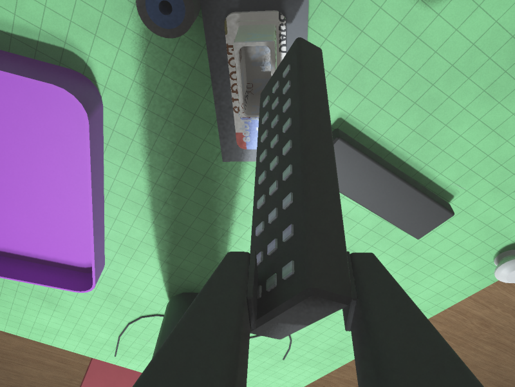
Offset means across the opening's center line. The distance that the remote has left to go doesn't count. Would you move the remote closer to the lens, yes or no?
No
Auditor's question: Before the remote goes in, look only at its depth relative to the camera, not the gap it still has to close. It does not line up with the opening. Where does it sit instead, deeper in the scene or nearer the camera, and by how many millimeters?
Nearer the camera, 13.4 mm
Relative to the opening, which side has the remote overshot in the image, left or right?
Right
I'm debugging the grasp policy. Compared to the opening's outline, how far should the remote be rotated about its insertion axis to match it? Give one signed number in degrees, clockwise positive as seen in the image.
-31.4°
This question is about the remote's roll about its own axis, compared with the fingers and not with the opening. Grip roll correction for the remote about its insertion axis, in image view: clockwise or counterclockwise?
counterclockwise
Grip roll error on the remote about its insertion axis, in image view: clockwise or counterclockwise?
clockwise
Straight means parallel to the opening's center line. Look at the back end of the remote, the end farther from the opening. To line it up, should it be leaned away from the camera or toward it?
Toward it
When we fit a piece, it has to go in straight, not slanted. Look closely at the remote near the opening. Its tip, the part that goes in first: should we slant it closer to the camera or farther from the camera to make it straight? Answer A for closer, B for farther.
B
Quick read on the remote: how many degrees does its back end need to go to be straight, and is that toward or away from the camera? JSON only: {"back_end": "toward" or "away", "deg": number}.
{"back_end": "toward", "deg": 11.1}
